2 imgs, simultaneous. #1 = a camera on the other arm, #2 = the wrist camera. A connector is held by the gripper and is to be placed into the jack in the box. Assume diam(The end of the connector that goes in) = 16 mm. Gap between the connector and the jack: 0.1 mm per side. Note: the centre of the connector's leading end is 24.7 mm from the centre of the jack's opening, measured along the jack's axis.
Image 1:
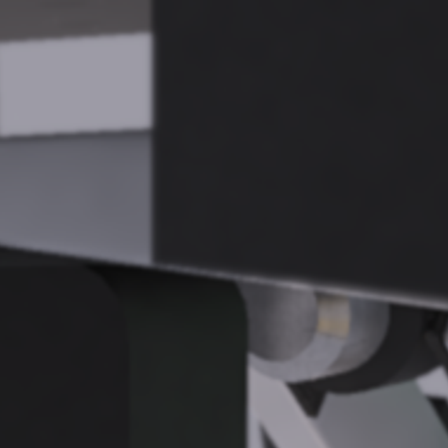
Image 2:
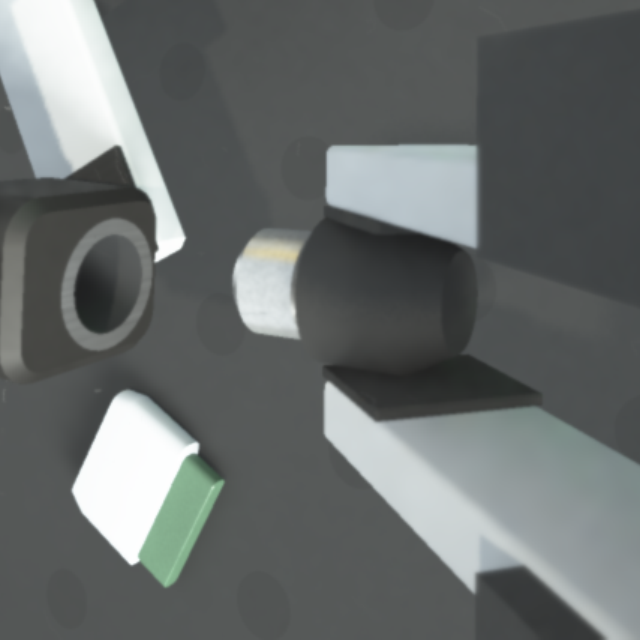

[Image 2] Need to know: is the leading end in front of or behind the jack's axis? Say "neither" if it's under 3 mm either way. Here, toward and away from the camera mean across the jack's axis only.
behind

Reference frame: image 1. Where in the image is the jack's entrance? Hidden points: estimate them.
(121, 381)

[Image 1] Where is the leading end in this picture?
(272, 311)

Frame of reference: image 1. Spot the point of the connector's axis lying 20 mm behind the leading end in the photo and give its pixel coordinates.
(358, 299)

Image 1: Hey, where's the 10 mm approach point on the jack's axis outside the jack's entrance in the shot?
(174, 370)

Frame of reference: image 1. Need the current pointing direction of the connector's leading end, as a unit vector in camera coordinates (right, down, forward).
[-0.71, 0.00, -0.70]

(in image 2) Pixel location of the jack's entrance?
(109, 283)

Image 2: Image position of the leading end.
(253, 278)

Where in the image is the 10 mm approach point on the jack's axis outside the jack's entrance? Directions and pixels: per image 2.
(156, 293)

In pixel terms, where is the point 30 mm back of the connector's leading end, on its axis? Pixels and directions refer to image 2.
(433, 299)

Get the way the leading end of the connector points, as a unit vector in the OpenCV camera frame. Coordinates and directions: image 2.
[-0.87, 0.00, 0.50]

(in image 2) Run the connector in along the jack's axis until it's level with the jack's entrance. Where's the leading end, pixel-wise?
(132, 257)

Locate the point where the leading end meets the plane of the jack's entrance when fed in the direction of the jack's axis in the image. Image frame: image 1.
(152, 330)

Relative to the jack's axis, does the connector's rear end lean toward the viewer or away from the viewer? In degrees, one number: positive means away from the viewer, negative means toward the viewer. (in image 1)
-3
